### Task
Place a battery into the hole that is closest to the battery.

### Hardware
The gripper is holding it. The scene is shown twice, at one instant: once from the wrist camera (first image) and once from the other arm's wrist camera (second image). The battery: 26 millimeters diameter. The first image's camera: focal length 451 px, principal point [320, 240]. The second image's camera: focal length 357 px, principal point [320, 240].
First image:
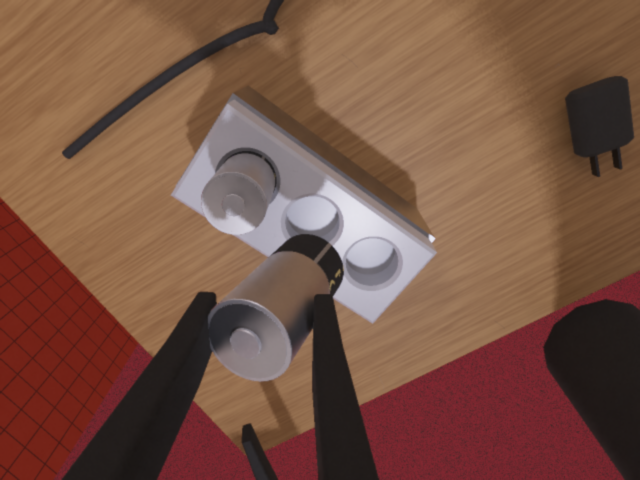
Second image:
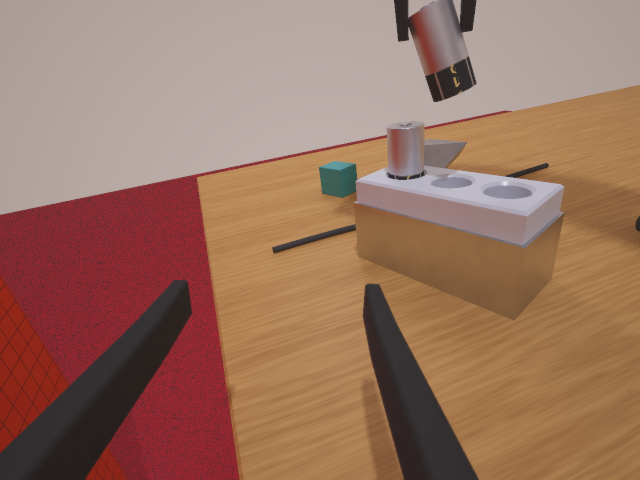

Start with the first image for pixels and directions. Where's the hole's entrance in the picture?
[312, 223]
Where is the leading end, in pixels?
[310, 266]
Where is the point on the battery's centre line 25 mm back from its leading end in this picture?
[283, 298]
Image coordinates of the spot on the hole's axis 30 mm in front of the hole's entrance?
[310, 249]
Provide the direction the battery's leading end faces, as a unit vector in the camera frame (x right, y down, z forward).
[0.32, -0.36, 0.88]
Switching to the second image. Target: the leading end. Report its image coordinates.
[454, 93]
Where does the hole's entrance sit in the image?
[451, 180]
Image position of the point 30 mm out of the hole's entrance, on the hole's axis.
[453, 135]
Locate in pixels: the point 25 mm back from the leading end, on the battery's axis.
[441, 51]
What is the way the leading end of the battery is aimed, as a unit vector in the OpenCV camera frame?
[0.43, 0.84, 0.33]
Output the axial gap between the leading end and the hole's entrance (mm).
54.8
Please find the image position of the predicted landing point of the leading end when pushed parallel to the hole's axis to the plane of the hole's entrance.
[451, 178]
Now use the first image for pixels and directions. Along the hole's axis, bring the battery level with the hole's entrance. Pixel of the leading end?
[312, 215]
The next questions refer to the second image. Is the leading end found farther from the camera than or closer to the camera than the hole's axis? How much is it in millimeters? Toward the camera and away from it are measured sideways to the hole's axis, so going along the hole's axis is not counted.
4.1 mm farther
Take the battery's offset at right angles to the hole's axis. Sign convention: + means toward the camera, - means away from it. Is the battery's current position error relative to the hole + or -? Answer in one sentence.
The error is -.
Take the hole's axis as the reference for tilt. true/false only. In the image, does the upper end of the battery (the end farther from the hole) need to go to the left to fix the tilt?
false
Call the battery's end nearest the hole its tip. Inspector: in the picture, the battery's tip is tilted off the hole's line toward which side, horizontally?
Right
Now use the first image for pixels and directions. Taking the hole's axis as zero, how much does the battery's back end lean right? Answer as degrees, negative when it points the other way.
-19
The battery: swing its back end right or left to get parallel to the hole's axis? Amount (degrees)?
19 deg right
